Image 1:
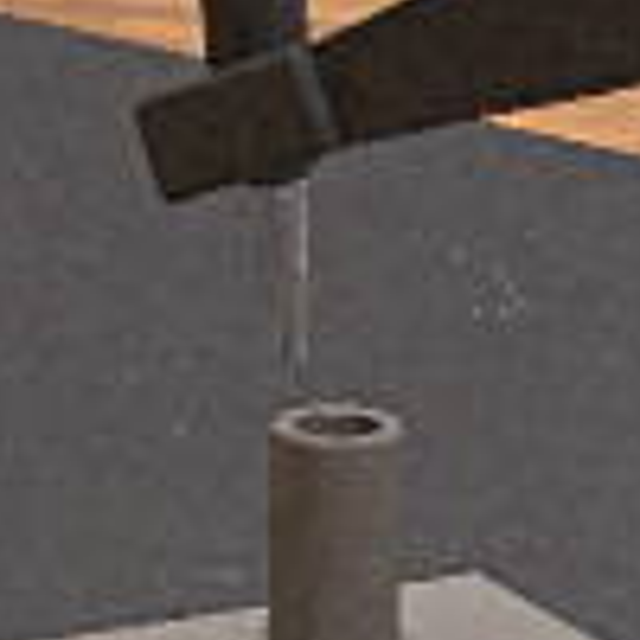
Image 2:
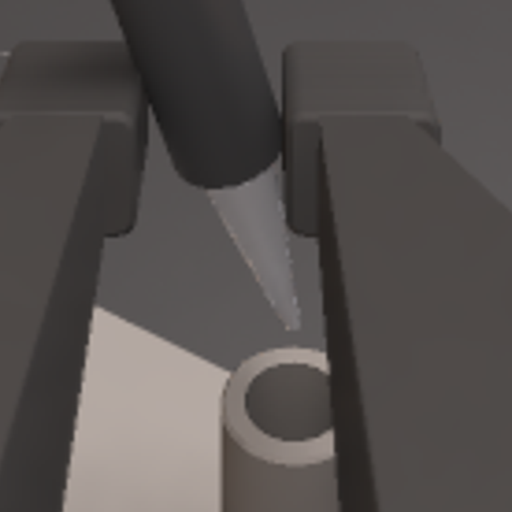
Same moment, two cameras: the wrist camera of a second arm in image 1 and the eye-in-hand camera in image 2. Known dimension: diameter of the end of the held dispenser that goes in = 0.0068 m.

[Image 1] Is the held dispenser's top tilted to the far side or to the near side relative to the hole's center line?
Near side

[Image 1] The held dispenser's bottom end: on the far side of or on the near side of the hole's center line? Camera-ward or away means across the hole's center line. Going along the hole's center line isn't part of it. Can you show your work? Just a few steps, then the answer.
Image 1: tip at [294, 372], hole at [337, 424]
Image 2: tip at [292, 324], hole at [293, 401]
Let g be the gap along the axis, d the offset away from image 1's camera, and s the offset to the right in image 1
s ≈ -4.1 mm
In image 1 it looks 4.8 mm out along the axis: 0.96 g + 0.28 d = 4.8
In image 2 it looks -0.2 mm across the axis (right is positive): 0.85 d + 0.53 s = -0.2
Solving: g = 4.3 mm, d = 2.3 mm
Answer: Far side

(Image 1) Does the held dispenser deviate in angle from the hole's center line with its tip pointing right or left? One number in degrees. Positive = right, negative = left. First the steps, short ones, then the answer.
Tip at [294, 372]
30 mm back along its center line: [261, 79]
If it were straight, that would be at [300, 55]
The difference has a component of 37.1 px left
At about 11.07 px/mm, that's 37.1 / 11.07 = 3.4 mm
Its top leans asin(3.4 / 30) = 7° that way, so its tip points right
Answer: 7
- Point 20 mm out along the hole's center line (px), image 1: [342, 215]
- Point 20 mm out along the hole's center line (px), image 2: [297, 235]
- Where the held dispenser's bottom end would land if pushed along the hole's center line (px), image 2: [291, 358]
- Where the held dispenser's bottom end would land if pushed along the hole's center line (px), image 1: [294, 416]
